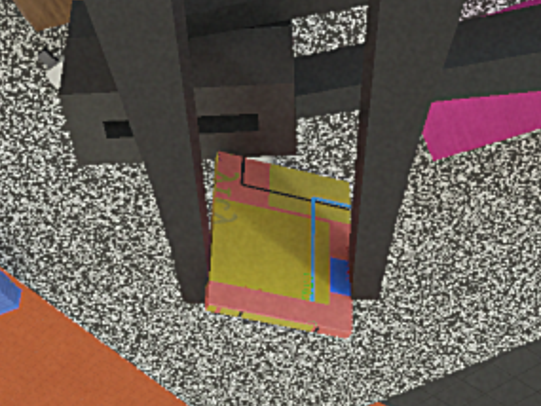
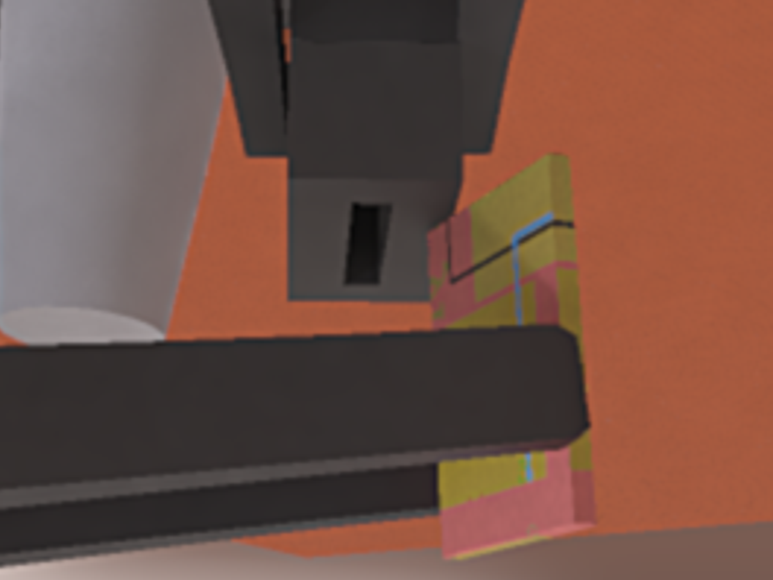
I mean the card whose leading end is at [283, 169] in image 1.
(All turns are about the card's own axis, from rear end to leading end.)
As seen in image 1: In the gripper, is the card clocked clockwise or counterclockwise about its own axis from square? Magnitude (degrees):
clockwise, 19°
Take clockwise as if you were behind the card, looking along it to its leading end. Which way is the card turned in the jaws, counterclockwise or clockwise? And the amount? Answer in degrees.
clockwise, 19°
